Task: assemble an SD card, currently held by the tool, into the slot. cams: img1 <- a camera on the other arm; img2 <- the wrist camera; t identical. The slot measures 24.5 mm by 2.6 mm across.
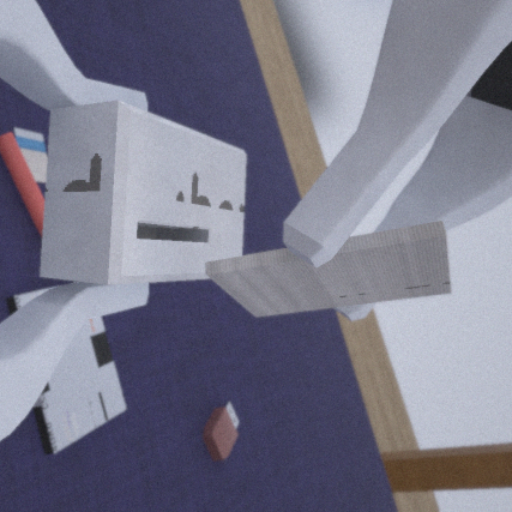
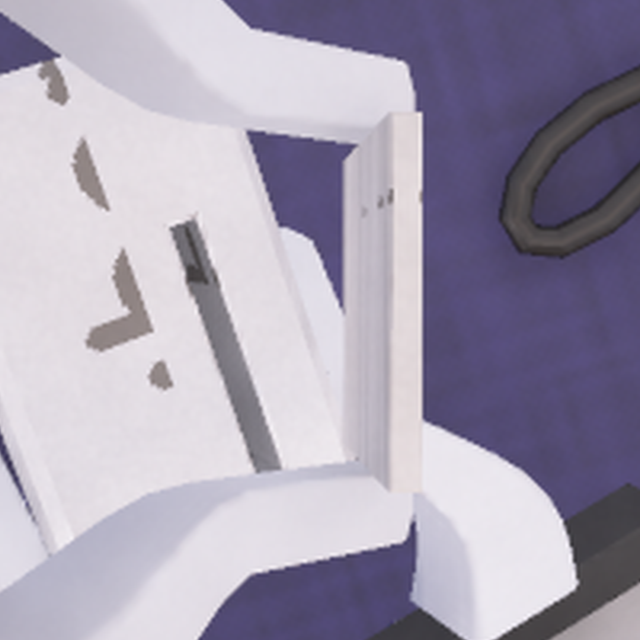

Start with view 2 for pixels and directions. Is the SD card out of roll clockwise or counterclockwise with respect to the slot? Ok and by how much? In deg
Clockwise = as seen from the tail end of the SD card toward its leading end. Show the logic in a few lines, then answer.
Across its leading end, its midline runs from (355, 442) to (355, 161)
Matched to the slot, that would run from (402, 434) to (307, 169)
So it's rolled about 20° clockwise
=> Clockwise, 20 degrees
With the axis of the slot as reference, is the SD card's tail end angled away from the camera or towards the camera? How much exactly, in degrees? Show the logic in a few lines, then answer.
Leading end at (355, 302)
30 mm back along its center line: (402, 302)
If it were straight, that would be at (518, 325)
The difference has a component of 111.9 px towards the camera
At about 13.91 px/mm, that's 111.9 / 13.91 = 8.0 mm
Its tail end leans asin(8.0 / 30) = 15° that way, so its leading end points away from the camera
=> Towards, 15 degrees
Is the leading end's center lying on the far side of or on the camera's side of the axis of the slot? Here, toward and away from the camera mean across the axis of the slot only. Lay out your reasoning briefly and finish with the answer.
View 2: leading end at (355, 302), slot at (228, 351)
View 1: leading end at (232, 292), slot at (178, 233)
Let g be the gap along the axis, d the offset away from view 2's camera, and s the offset downward in view 2
s ≈ -6.5 mm
In view 2 it looks 9.1 mm out along the axis: 0.29 g + 0.95 d + 0.08 s = 9.1
In view 1 it looks 9.5 mm out along the axis: 0.86 g - 0.28 d - 0.43 s = 9.5
Solving: g = 10.1 mm, d = 7.0 mm
=> Far side
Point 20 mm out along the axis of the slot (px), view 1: (288, 238)
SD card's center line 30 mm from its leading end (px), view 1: (432, 263)
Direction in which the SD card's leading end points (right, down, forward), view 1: [-0.87, 0.21, 0.44]
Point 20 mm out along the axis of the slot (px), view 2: (300, 372)
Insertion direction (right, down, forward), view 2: [-0.37, -0.07, 0.93]
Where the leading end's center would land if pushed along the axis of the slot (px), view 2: (315, 296)
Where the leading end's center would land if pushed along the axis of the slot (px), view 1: (180, 286)
